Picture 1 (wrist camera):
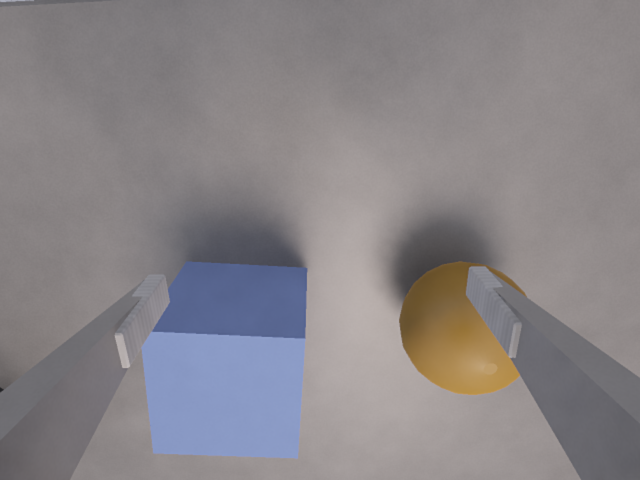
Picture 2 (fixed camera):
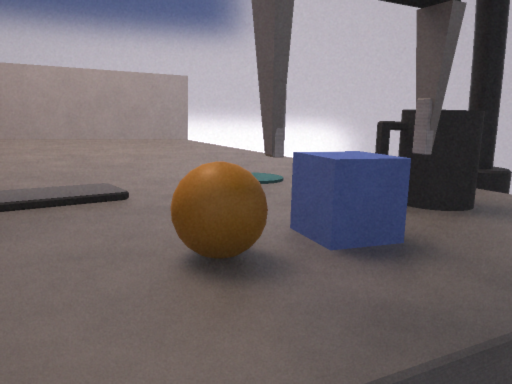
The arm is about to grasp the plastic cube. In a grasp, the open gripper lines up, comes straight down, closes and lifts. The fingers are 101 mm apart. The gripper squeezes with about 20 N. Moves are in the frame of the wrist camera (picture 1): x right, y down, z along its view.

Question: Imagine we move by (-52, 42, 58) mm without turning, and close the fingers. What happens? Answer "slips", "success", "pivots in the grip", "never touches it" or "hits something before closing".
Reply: success

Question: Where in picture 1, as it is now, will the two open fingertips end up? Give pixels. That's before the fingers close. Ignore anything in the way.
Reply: (103, 362) and (315, 356)

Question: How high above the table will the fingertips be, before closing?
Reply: 27 mm

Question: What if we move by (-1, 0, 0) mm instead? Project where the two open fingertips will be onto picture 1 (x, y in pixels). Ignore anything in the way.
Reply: (164, 288) and (462, 280)

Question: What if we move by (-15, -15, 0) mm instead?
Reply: (124, 245) and (423, 237)

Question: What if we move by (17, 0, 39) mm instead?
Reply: (239, 277) and (474, 271)
